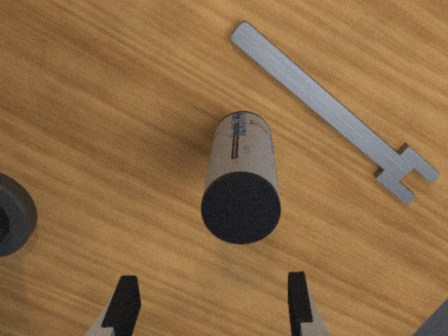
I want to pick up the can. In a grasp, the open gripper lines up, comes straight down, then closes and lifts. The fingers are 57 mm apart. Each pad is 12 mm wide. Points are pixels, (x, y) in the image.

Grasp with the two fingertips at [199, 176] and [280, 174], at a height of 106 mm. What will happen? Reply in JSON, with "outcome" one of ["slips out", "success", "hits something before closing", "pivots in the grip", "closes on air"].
{"outcome": "success"}
